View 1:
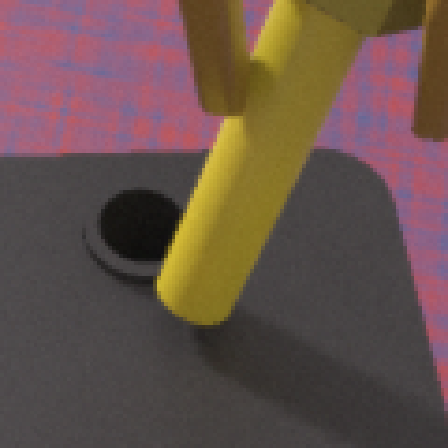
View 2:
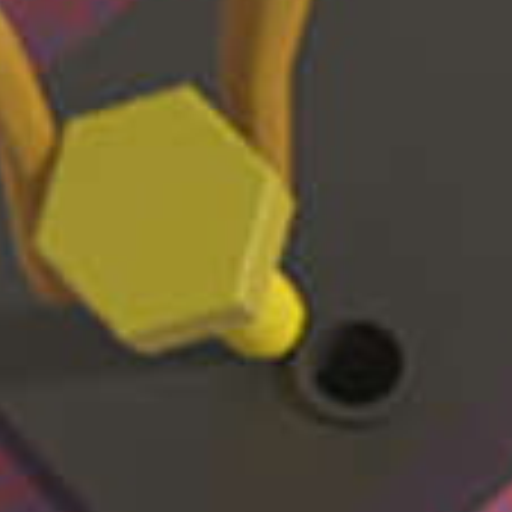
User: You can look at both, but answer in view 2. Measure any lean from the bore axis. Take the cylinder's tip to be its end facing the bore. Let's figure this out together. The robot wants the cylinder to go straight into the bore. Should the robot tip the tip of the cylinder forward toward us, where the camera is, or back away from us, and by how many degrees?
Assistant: Forward toward us, 17 degrees.
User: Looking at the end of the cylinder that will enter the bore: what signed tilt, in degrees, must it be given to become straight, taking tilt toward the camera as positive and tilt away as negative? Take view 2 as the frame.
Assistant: 17°
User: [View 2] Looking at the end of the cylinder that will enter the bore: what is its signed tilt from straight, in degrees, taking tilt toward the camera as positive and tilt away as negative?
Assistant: -17°
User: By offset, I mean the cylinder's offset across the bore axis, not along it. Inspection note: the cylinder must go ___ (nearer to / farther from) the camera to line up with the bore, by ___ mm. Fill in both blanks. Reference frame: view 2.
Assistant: Nearer to, 6.3 mm
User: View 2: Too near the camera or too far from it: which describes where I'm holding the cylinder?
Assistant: Too far from it.
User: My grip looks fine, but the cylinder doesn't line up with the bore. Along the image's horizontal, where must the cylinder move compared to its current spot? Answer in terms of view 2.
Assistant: To the right of it.
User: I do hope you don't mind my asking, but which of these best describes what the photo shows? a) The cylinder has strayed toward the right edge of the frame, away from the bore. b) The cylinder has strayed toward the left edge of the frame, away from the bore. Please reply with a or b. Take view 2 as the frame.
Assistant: b
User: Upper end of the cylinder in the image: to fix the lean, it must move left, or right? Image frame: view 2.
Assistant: right
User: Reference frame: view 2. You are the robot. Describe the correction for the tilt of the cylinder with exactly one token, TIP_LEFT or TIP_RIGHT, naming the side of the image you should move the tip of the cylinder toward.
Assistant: TIP_LEFT
